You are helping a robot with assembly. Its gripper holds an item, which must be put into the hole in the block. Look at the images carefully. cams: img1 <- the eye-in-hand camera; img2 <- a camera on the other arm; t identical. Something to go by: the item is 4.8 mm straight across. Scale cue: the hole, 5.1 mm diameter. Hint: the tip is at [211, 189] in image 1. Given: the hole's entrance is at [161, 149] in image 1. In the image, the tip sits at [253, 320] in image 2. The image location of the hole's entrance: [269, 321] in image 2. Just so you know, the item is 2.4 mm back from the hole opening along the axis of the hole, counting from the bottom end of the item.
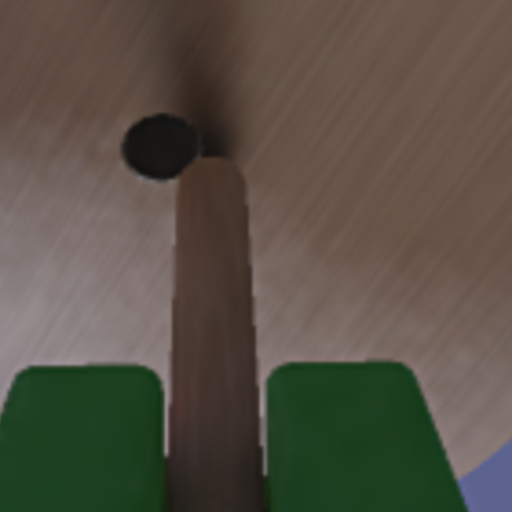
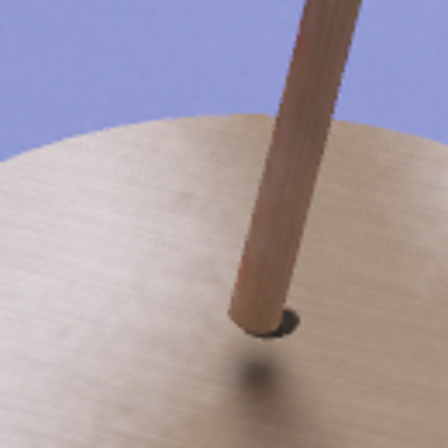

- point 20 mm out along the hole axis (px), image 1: [170, 323]
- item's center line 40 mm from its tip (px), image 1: [215, 445]
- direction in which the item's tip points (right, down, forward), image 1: [-0.01, -0.50, 0.87]
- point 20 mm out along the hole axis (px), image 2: [266, 125]
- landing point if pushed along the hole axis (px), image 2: [253, 343]
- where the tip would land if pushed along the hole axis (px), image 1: [210, 170]

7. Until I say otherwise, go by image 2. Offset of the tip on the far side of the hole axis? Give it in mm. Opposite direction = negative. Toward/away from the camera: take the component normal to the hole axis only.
-3.5

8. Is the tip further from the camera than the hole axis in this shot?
no

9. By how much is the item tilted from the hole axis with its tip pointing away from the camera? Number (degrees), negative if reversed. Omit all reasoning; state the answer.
-4

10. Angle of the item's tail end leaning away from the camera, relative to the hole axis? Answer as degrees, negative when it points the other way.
+4

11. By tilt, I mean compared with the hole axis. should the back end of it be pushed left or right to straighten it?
left

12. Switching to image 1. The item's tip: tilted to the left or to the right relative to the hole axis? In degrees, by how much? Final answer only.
right, 2°

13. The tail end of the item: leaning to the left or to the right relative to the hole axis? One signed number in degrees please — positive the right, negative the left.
-2
